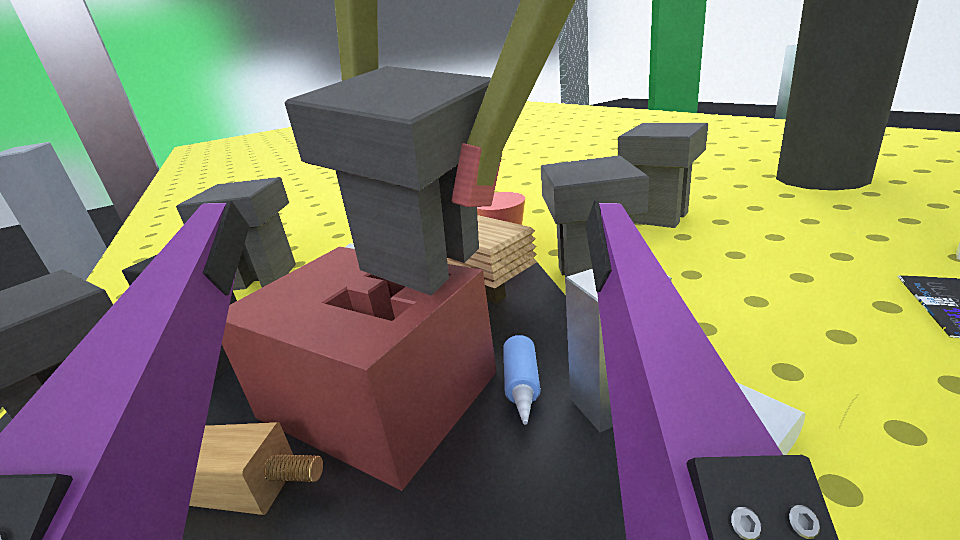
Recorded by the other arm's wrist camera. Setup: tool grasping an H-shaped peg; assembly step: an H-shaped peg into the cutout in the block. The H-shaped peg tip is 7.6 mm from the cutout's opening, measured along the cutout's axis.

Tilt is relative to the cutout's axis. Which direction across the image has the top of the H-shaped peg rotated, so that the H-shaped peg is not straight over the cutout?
Right

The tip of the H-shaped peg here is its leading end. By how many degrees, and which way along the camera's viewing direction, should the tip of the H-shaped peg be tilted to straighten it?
10.8° toward the camera

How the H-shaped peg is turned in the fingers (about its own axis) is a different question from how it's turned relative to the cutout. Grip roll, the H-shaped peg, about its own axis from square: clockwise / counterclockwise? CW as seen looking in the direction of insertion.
counterclockwise

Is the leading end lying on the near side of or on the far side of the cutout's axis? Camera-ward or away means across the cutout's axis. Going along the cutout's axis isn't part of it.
far side

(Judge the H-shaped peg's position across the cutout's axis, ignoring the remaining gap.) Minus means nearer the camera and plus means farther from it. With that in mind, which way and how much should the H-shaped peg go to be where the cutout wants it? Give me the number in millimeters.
-7.0 mm

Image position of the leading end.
[421, 259]

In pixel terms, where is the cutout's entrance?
[387, 288]

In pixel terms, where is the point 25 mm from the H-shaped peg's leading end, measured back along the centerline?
[414, 212]

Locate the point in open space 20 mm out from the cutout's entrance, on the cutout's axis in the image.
[378, 248]

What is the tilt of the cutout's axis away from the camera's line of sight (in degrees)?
63.6

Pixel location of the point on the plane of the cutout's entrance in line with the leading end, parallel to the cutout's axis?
[424, 273]

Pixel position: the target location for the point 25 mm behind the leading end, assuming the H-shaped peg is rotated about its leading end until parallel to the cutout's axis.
[411, 208]

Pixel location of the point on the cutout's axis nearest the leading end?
[384, 273]
